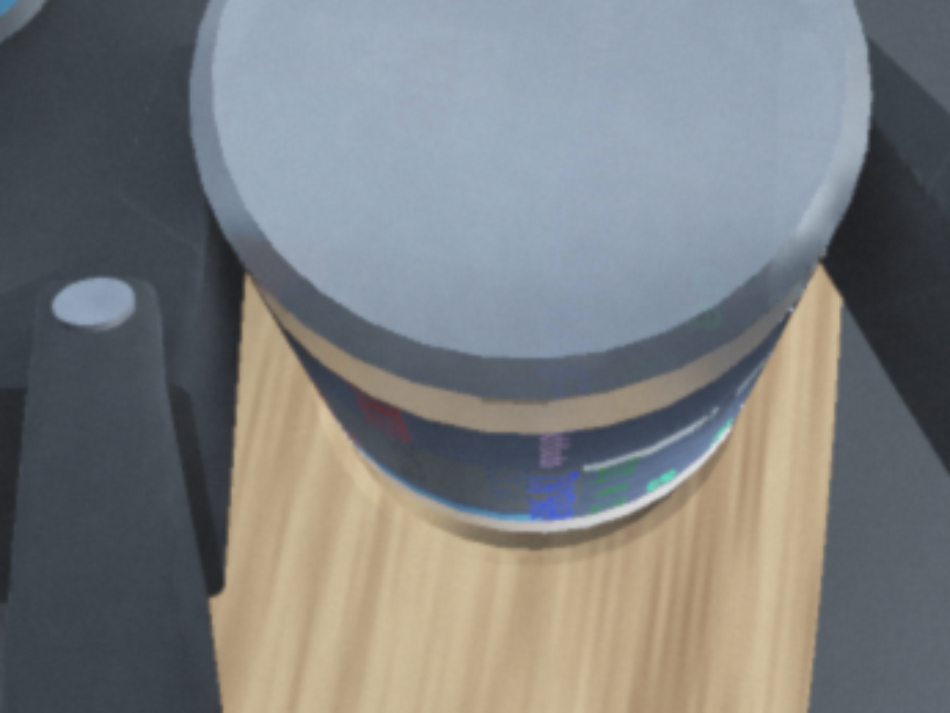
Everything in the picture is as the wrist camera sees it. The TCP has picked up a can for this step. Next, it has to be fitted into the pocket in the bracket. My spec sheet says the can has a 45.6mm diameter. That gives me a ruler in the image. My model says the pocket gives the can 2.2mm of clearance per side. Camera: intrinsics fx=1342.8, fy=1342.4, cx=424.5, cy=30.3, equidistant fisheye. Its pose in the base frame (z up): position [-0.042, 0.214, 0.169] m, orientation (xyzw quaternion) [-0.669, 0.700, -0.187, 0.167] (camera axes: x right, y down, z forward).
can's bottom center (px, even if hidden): (536, 311)
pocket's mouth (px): (530, 346)
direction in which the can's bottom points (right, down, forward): [0.08, 0.51, 0.86]
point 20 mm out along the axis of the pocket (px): (547, 297)
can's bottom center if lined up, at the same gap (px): (556, 270)
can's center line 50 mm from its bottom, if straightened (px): (604, 90)
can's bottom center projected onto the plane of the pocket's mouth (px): (514, 381)
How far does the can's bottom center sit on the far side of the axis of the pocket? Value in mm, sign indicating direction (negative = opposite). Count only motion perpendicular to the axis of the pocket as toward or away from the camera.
-4.8
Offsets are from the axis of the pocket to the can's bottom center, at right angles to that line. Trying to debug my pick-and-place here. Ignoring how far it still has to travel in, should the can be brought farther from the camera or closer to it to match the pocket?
Farther
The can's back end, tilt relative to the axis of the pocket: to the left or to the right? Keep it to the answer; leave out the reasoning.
left
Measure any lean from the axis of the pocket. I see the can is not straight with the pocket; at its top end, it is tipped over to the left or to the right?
It is tipped to the left.
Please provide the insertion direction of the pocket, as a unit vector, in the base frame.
[0.00, 0.00, -1.00]
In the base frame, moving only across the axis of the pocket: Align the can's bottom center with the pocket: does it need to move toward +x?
yes
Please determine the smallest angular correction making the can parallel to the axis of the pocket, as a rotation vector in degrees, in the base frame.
[6, -2, 0]
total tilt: 6°
